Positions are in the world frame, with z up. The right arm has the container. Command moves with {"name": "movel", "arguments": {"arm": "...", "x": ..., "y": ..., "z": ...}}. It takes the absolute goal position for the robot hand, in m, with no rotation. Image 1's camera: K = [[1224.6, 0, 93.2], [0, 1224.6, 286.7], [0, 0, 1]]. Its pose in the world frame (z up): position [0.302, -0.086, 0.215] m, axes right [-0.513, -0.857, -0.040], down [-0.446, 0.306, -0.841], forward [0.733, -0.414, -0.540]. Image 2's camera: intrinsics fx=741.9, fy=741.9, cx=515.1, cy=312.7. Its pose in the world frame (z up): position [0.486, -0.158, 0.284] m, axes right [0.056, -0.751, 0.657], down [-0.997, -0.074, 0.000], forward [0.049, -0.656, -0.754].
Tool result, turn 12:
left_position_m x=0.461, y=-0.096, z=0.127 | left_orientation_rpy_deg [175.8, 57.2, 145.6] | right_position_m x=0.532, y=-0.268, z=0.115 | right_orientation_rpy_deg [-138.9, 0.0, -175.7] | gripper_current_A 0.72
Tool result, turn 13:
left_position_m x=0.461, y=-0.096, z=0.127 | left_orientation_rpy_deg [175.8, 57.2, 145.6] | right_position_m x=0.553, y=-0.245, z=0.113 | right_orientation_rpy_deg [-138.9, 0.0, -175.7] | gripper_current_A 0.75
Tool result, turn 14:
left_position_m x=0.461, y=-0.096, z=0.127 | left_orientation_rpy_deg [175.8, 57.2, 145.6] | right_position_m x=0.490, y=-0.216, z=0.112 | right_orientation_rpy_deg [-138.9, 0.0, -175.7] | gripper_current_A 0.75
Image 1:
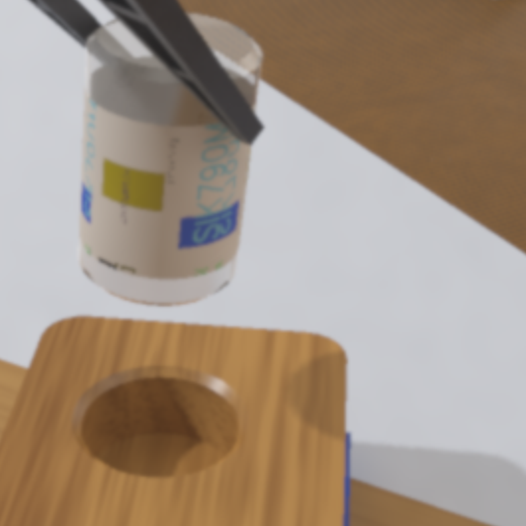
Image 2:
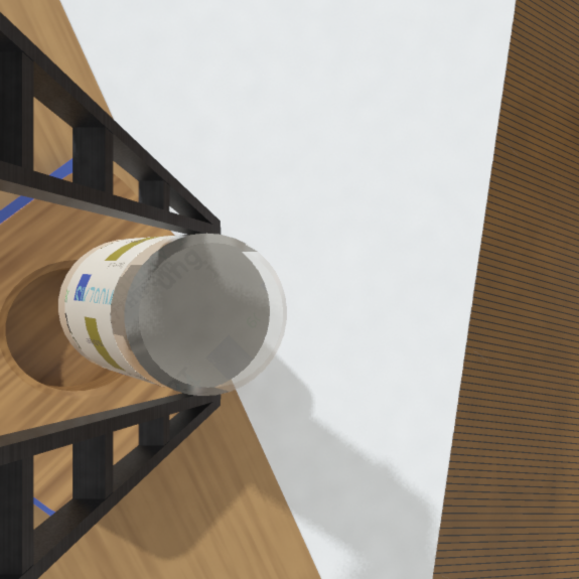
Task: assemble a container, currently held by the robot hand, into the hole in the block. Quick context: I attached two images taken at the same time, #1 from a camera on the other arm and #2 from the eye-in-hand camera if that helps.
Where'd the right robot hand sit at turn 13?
x=0.553, y=-0.245, z=0.113
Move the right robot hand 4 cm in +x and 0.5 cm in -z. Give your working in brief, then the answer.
Now at x=0.490, y=-0.216, z=0.112
Move by x=0.040, y=0.000, z=-0.005
x: 0.490 + 0.040 = 0.530
y: -0.216 + 0.000 = -0.216
z: 0.112 - 0.005 = 0.107
Answer: {"name": "movel", "arguments": {"arm": "right", "x": 0.530, "y": -0.216, "z": 0.107}}
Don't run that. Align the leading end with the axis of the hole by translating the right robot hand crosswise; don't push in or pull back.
{"name": "movel", "arguments": {"arm": "right", "x": 0.483, "y": -0.212, "z": 0.112}}
